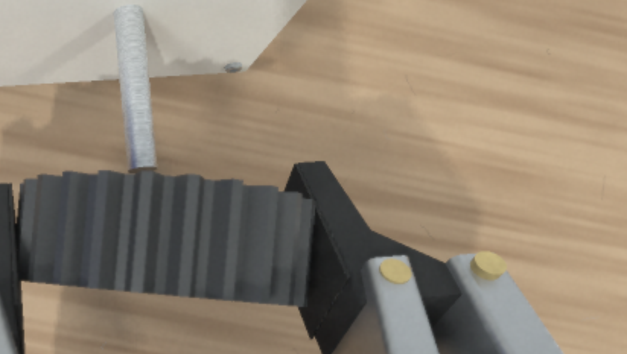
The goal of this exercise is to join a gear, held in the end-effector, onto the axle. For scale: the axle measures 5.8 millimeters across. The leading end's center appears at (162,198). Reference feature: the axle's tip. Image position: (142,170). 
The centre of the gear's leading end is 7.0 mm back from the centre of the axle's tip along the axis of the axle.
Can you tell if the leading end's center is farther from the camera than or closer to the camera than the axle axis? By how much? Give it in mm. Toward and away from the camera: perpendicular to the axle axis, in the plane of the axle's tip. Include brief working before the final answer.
Leading end at (162,198), axle at (142,170)
Gap along the axis ≈ 7.0 mm
Pushed straight on, it lands at (159,161)
Its miss has a component of 6.6 px closer to the camera
Scale that way ≈ 1.14 px/mm
Offset = 6.6 / 1.14 = 5.8 mm
Final answer: closer, 5.8 mm
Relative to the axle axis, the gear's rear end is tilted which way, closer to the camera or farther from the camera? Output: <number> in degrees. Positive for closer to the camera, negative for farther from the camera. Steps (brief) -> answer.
If it were straight, the gear would be seen about 81° from end-on
It's seen about 82° from end-on
Its rear end leans 82 - 81 = 1° farther from the camera, so its leading end points closer to the camera
Final answer: -1
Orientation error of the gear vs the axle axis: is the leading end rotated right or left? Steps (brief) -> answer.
Leading end at (162,198)
10 mm back along its center line: (158,252)
If it were straight, that would be at (167,252)
The difference has a component of 9.7 px left
At about 5.51 px/mm, that's 9.7 / 5.51 = 1.8 mm
Its rear end leans asin(1.8 / 10) = 10° that way, so its leading end points right
Final answer: right
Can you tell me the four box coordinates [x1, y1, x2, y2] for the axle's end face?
[127, 166, 157, 173]
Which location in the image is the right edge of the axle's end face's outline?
(157,168)
